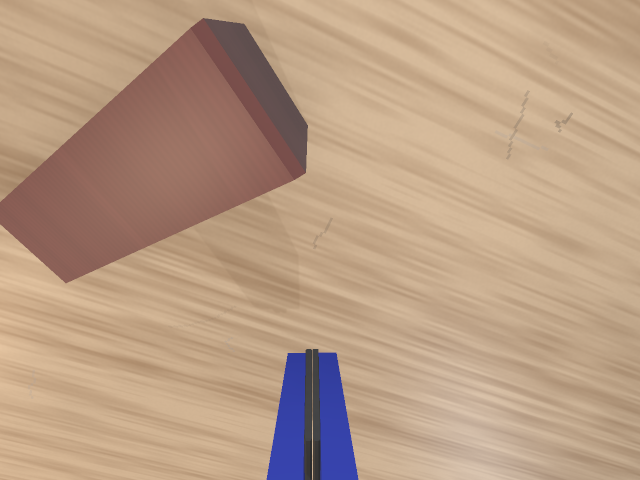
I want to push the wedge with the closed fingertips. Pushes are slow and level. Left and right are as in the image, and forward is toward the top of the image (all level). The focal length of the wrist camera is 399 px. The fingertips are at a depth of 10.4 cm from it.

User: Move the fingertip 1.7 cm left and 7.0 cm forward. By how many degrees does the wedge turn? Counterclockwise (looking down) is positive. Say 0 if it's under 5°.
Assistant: 37

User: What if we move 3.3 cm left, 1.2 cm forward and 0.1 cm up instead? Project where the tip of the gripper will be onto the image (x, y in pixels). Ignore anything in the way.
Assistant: (176, 339)

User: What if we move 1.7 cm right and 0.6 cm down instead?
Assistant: (373, 353)

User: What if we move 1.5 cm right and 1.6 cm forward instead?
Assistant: (374, 322)
